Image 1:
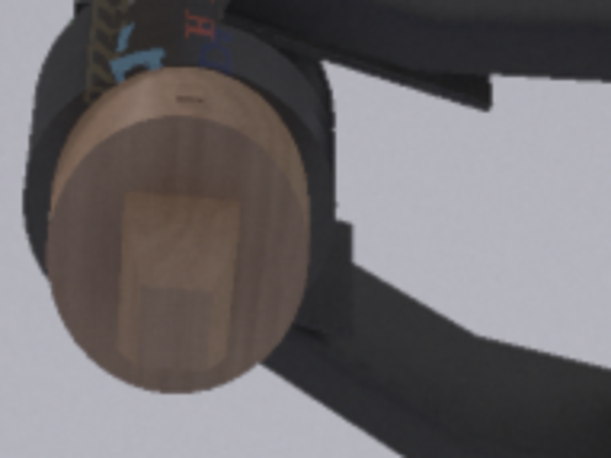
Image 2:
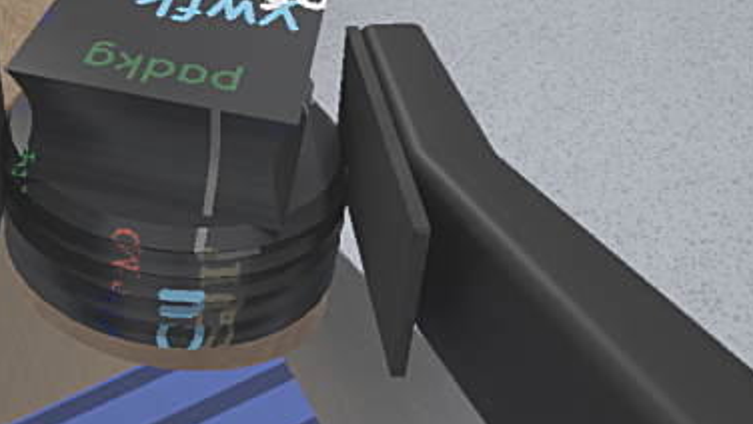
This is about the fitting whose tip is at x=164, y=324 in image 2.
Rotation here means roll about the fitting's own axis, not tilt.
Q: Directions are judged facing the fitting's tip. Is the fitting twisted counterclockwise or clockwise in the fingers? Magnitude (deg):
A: Counterclockwise, 15°
